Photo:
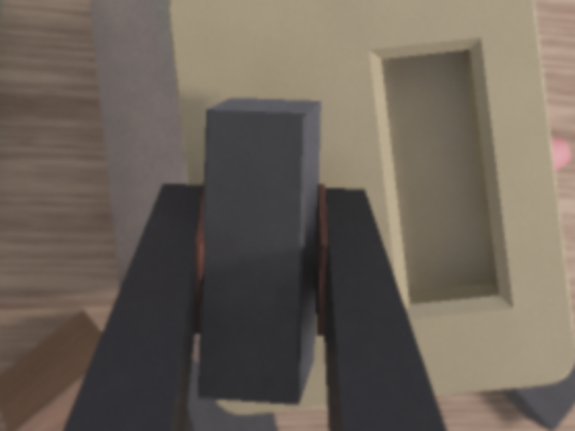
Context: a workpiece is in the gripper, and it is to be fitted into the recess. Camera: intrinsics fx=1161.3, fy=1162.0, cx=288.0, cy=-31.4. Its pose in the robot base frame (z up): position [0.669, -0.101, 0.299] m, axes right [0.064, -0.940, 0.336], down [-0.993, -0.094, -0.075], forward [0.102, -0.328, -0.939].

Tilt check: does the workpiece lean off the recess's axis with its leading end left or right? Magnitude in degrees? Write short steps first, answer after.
Leading end at [272, 227]
20 mm back along its center line: [255, 252]
If it were straight, that would be at [265, 251]
The difference has a component of 10.6 px left
At about 6.54 px/mm, that's 10.6 / 6.54 = 1.6 mm
Its rear end leans asin(1.6 / 20) = 5° that way, so its leading end points right
Answer: Right, 5°
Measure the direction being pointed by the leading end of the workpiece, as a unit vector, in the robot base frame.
[0.08, -0.44, -0.89]
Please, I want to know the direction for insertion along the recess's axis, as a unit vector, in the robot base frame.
[0.07, -0.37, -0.93]
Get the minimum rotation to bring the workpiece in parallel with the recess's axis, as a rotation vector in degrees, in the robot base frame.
[5, 1, 0]
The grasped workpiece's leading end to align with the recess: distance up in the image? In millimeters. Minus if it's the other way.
+7.0
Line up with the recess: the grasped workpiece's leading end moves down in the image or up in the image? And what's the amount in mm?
Up, 7.0 mm
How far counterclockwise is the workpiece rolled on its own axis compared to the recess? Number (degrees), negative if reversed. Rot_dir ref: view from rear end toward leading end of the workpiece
-8
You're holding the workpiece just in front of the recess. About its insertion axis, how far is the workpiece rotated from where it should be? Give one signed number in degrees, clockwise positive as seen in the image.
+8°
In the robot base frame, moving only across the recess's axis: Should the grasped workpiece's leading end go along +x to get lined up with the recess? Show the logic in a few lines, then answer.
Move right ≈ 29.3 mm, along [0.06, -0.92, 0.38]
Move down in the image ≈ -7.0 mm, along [-1.00, -0.08, -0.04]
x: 29.3 × 0.06 + -7.0 × -1.0 = 8.8 mm
Answer: Yes
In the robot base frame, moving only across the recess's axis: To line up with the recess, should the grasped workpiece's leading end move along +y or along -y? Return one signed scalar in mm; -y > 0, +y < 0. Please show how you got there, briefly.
Move right ≈ 29.3 mm, along [0.06, -0.92, 0.38]
Move down in the image ≈ -7.0 mm, along [-1.00, -0.08, -0.04]
y: 29.3 × -0.92 + -7.0 × -0.08 = -26.4 mm
Answer: +26.4
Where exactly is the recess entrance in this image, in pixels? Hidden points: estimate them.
[440, 178]
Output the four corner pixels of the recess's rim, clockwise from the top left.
[381, 59], [471, 49], [500, 298], [410, 307]
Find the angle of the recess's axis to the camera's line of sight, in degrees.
10°
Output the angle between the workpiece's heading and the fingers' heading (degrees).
23°
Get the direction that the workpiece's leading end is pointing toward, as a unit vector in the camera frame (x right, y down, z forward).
[0.12, 0.03, 0.99]
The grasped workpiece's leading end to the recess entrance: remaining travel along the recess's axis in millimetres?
Hard to tell when looking along the axis: roughly 0 to 18 mm. A look from the side would settle it.
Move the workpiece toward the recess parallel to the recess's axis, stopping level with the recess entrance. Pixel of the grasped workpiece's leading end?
[276, 216]
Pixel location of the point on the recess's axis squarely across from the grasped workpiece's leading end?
[446, 186]
